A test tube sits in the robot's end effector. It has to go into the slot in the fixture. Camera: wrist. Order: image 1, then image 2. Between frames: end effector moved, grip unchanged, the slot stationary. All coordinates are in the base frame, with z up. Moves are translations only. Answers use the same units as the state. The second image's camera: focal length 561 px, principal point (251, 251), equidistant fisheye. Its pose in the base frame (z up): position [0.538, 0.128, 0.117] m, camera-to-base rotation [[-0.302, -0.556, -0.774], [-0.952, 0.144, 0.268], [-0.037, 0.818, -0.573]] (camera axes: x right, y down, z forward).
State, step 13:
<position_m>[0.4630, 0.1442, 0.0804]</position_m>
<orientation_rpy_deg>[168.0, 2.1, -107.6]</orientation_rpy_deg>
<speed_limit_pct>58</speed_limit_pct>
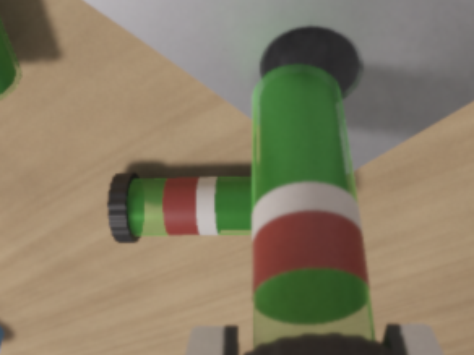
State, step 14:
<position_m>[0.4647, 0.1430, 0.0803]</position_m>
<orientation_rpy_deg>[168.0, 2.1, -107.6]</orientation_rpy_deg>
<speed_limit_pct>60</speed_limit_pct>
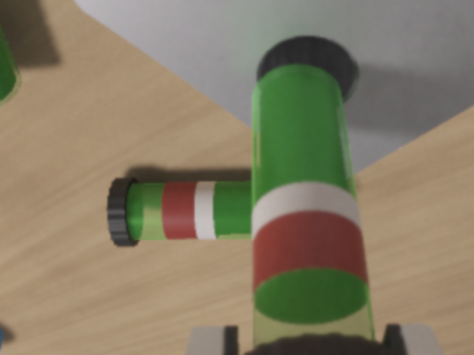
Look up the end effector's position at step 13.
[0.4630, 0.1442, 0.0804]
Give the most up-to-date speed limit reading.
60%
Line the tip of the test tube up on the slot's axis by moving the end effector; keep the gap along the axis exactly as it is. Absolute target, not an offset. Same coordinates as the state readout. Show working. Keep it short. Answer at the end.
Now at [0.4647, 0.1430, 0.0803]
Move by [0.0028, -0.0031, 0.0000]
x: 0.4647 + 0.0028 = 0.4675
y: 0.1430 - 0.0031 = 0.1399
z: 0.0803 + 0.0000 = 0.0803
Answer: [0.4675, 0.1399, 0.0803]
